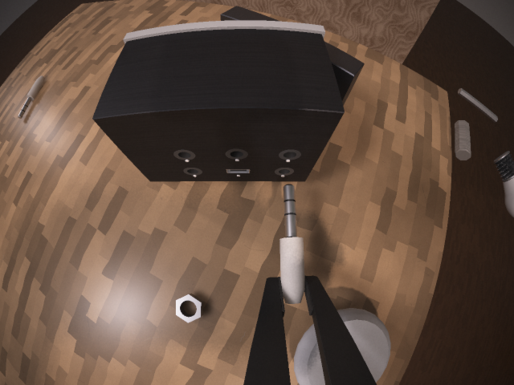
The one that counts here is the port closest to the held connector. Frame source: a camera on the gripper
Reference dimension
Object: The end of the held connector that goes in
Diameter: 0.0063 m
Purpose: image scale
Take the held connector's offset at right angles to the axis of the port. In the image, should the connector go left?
Yes
